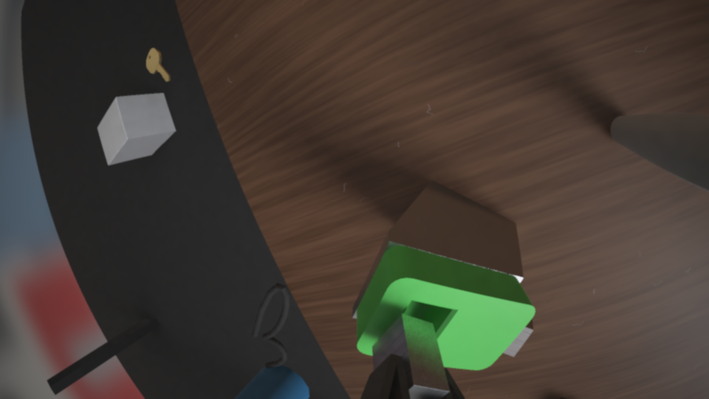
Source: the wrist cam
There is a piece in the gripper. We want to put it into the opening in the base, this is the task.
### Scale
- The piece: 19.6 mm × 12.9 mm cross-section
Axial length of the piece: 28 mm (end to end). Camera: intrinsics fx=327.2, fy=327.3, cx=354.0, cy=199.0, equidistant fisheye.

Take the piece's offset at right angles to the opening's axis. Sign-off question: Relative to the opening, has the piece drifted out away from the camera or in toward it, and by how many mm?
In toward the camera, 3.0 mm
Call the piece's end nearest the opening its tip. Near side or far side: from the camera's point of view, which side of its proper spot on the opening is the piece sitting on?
Near side
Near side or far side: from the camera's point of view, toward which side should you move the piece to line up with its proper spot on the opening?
Far side
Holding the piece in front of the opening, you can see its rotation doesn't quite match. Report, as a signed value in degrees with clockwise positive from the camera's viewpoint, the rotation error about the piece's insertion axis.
+9 degrees
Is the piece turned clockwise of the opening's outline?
Yes.
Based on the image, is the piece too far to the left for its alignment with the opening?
Yes
